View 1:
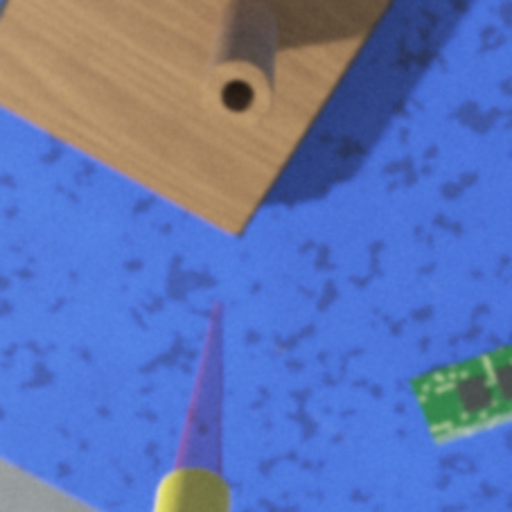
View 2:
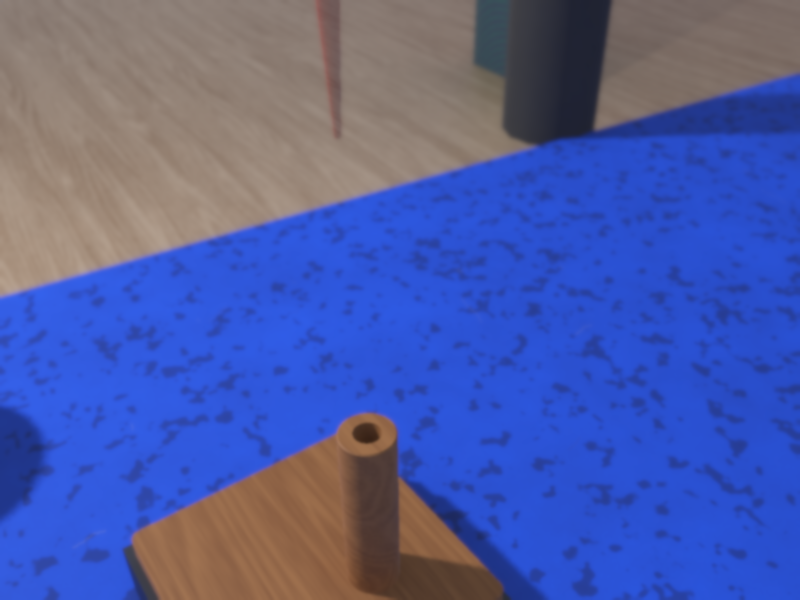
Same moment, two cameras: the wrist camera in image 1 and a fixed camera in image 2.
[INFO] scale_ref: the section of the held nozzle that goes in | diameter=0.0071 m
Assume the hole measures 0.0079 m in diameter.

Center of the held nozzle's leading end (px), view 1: (219, 303)
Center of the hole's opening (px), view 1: (237, 96)
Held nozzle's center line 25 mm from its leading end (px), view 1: (209, 382)
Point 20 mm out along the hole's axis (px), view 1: (233, 126)
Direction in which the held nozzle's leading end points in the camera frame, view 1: [0.01, -0.58, 0.82]
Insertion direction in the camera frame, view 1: [0.01, -0.56, 0.83]
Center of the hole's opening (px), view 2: (367, 432)
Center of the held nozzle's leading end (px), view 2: (337, 137)
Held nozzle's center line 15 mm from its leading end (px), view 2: (332, 59)
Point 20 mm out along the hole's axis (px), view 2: (364, 374)
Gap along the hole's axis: 85 mm
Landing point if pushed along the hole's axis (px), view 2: (356, 453)
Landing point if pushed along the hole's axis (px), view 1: (240, 129)
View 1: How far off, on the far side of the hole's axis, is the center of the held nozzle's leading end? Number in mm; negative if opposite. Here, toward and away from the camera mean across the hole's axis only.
8
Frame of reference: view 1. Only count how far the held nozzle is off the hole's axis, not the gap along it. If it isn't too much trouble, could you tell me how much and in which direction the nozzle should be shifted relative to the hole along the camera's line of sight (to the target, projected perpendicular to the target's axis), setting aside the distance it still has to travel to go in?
8 mm toward the camera
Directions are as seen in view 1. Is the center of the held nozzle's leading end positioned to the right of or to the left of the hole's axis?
Right
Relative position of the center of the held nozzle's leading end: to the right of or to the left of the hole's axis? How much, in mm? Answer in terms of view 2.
Left, 3 mm
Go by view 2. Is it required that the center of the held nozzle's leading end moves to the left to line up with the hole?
No
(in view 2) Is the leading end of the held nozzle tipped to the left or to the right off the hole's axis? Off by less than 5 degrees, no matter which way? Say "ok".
ok
